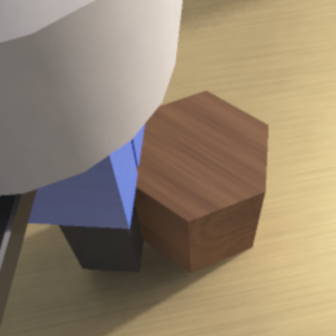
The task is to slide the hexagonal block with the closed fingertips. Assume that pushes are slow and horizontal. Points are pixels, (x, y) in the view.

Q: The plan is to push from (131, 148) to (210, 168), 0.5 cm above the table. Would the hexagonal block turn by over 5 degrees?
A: Yes.
